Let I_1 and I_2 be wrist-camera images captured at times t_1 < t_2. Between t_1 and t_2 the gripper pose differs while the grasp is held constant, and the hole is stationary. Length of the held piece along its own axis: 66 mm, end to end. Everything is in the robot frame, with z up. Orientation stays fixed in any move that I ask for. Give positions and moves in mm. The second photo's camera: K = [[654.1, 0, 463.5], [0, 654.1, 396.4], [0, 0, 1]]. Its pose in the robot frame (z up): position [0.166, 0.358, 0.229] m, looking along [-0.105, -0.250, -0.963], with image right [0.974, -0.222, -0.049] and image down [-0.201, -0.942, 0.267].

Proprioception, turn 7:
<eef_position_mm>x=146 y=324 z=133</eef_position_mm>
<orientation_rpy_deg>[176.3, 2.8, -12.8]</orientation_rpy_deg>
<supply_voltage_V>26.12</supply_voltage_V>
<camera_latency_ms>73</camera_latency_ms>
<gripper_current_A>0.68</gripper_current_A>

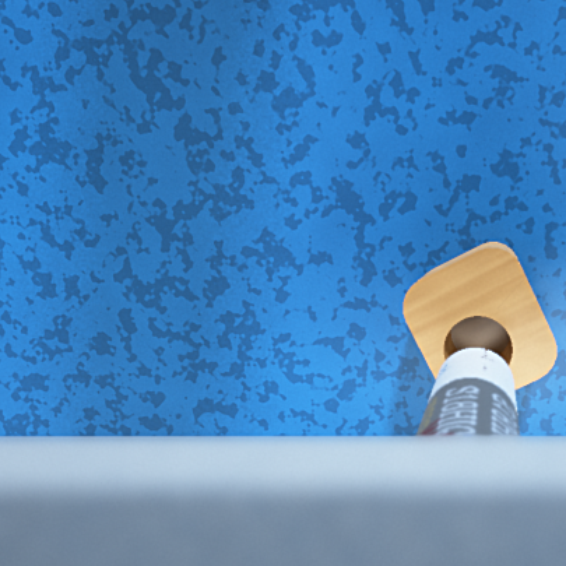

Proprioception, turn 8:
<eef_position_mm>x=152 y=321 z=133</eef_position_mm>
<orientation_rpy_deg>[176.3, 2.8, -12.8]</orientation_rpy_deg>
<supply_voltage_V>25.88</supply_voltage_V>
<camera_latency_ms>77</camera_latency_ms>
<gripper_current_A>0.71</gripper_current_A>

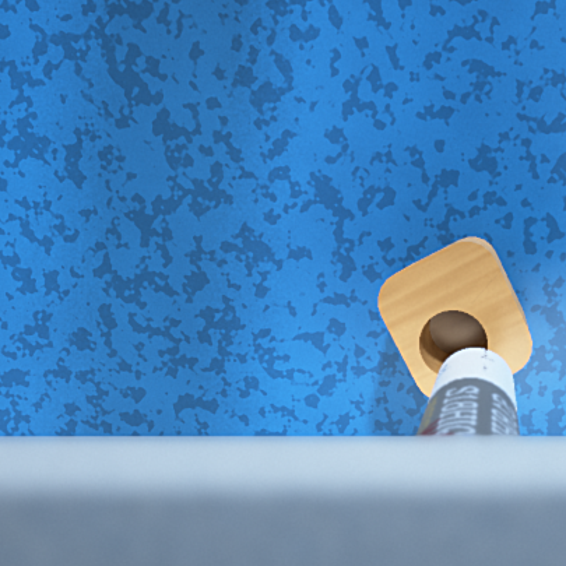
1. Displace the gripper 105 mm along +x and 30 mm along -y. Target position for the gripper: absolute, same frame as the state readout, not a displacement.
x=257 y=291 z=133
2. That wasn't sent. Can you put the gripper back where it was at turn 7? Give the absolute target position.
x=146 y=324 z=133
